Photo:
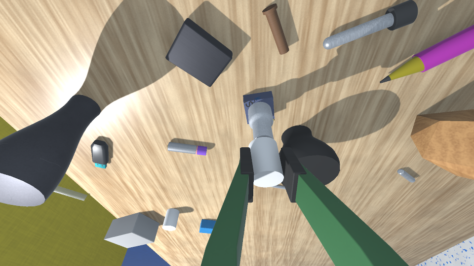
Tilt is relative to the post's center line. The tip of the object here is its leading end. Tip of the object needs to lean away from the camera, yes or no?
Yes
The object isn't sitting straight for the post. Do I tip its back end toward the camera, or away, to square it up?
Toward
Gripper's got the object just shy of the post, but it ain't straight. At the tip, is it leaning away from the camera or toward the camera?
Toward
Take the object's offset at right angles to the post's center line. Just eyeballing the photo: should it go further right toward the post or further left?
It should go further right.
